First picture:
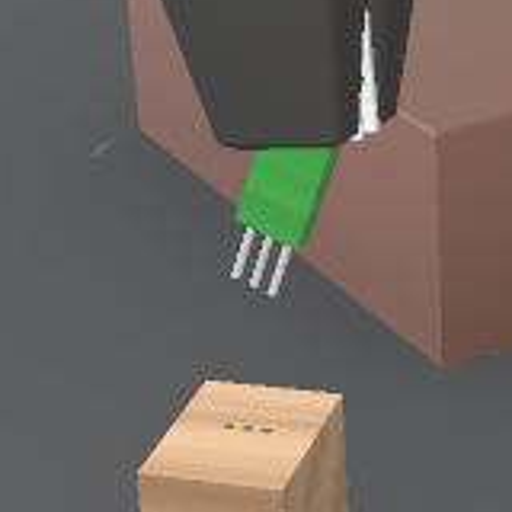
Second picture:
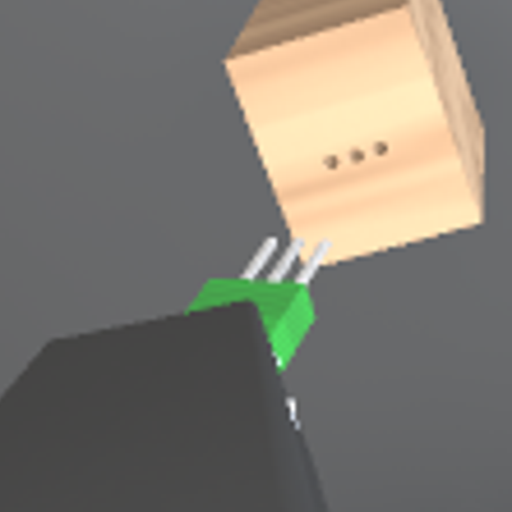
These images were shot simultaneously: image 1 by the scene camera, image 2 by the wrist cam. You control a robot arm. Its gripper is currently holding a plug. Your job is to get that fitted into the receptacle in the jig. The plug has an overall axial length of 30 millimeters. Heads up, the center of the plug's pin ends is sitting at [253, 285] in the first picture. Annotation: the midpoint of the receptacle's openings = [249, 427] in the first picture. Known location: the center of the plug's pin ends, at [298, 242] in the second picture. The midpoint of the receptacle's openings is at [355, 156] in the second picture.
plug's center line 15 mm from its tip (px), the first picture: [290, 175]
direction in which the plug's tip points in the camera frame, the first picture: [-0.32, 0.90, 0.31]
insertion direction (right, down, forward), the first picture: [0.03, 0.93, 0.36]
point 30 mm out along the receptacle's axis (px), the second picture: [317, 299]
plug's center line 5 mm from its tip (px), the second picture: [275, 278]
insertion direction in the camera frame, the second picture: [0.16, -0.24, 0.96]
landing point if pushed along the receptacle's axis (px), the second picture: [327, 151]
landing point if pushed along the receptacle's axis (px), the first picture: [264, 434]

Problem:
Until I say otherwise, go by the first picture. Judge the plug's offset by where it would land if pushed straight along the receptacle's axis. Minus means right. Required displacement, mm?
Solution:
2 mm

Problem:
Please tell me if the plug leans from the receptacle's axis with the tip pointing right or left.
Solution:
left

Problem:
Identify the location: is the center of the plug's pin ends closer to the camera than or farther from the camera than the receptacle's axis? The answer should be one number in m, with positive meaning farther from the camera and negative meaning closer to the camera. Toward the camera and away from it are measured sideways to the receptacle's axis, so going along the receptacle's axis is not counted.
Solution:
-0.002

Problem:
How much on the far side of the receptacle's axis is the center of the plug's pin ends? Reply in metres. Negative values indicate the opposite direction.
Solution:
-0.002

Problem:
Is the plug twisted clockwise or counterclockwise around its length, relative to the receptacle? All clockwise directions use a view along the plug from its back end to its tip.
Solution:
clockwise

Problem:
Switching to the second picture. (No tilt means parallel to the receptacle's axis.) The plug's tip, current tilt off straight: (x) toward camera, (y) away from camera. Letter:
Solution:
x

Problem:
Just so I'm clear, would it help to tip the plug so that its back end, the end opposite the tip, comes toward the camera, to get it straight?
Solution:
Yes
